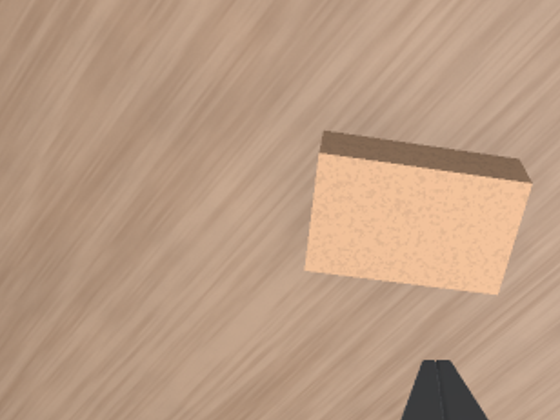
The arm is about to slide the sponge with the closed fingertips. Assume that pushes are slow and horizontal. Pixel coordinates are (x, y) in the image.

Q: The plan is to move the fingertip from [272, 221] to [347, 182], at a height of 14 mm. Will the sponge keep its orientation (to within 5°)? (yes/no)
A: no
